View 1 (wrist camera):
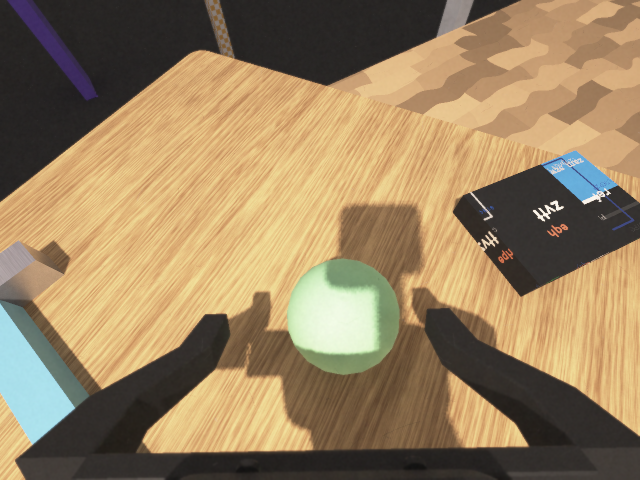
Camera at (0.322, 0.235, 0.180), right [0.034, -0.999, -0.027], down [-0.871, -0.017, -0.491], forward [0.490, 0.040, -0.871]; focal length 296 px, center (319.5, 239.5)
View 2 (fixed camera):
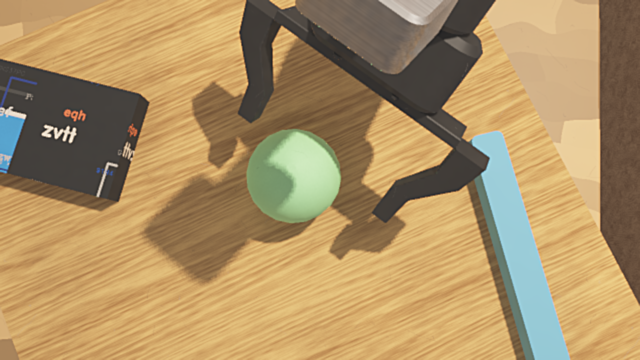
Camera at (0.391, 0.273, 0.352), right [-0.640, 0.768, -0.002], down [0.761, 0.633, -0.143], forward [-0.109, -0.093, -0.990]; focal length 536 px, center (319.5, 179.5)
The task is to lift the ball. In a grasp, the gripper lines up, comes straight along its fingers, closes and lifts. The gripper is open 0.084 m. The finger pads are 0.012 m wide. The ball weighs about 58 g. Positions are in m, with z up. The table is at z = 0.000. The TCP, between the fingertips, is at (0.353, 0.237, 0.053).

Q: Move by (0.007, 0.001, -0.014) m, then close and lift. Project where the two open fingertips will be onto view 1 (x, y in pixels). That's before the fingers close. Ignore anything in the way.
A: (238, 316) and (413, 312)

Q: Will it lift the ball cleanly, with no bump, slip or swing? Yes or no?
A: Yes

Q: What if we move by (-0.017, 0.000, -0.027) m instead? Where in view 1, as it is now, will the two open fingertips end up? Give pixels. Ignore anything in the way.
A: (239, 374) and (414, 370)

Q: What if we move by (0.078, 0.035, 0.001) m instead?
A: (193, 181) and (342, 177)

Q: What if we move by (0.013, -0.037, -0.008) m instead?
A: (317, 303) and (497, 299)

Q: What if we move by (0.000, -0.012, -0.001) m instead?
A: (257, 326) and (453, 321)

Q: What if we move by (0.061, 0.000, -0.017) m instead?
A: (257, 226) and (402, 222)

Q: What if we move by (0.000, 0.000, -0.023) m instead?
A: (242, 336) and (412, 332)
